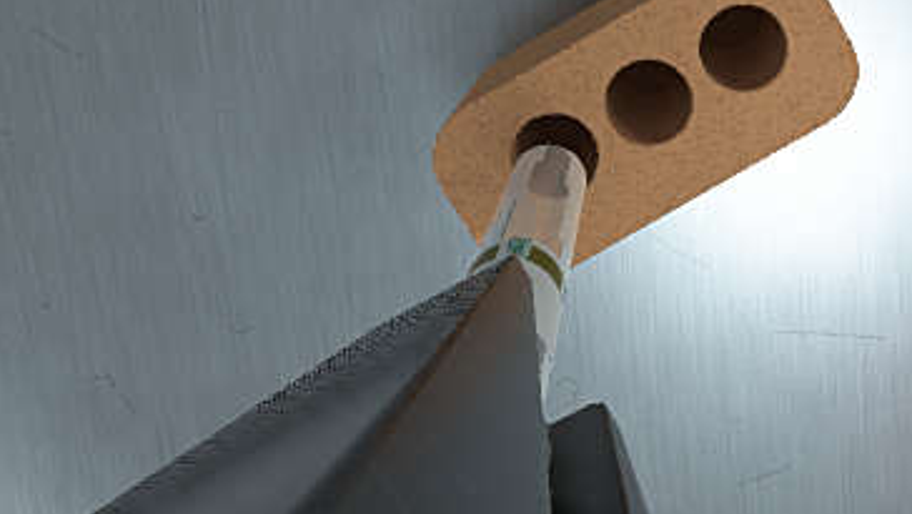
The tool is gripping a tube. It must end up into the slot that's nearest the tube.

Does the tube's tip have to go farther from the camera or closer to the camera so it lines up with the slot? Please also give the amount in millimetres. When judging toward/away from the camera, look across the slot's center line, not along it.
closer, 1.9 mm
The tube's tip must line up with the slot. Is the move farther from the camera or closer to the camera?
closer
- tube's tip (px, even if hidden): (549, 179)
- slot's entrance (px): (554, 156)
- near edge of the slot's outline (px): (567, 116)
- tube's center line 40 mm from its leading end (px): (526, 255)
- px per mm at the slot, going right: 5.4
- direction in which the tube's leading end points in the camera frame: [-0.02, -0.19, 0.98]
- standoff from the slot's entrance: 8.5 mm
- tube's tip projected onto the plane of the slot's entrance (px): (553, 166)
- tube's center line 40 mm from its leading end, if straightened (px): (526, 255)
